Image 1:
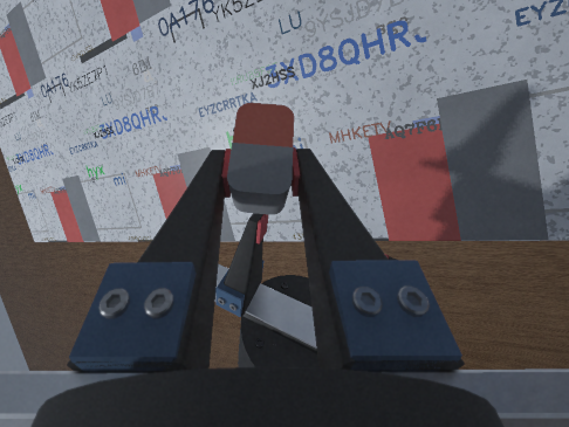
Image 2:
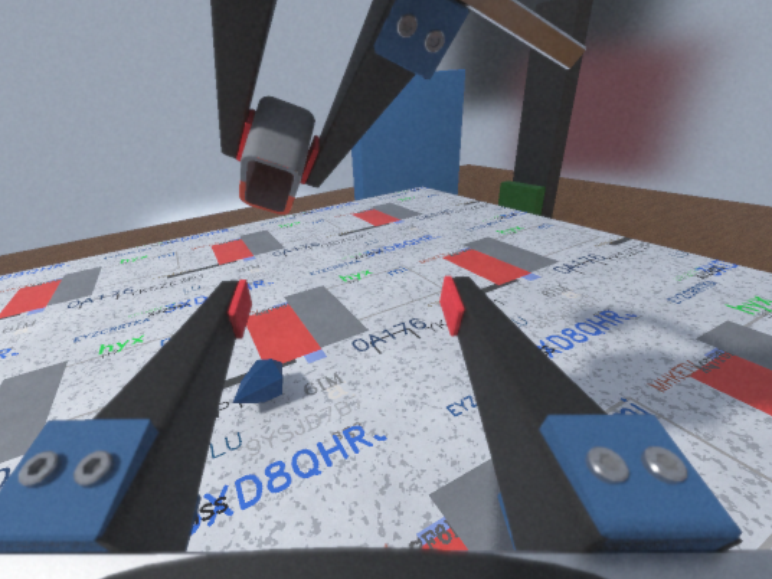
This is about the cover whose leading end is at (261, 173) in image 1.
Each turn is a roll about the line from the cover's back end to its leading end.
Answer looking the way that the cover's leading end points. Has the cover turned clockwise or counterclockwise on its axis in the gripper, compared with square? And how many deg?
6° clockwise
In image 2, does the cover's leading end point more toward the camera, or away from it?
Toward
